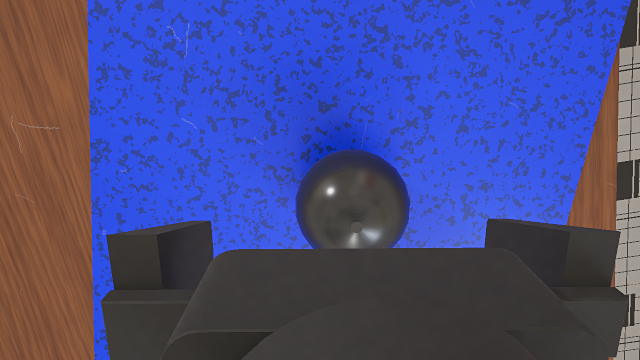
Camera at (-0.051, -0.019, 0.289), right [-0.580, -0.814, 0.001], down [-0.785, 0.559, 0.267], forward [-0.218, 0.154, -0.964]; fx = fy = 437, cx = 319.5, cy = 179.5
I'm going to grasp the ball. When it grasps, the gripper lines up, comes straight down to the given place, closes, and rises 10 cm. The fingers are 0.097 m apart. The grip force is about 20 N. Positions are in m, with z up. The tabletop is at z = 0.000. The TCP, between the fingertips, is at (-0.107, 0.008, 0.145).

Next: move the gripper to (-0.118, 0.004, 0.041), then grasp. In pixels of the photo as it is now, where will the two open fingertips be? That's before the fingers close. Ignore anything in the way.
(271, 178) and (436, 177)

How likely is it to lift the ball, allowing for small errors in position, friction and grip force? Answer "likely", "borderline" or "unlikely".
borderline

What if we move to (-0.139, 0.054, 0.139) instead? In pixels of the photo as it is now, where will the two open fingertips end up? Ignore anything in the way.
(177, 353) and (419, 352)

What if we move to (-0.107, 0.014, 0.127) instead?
(211, 229) and (456, 228)
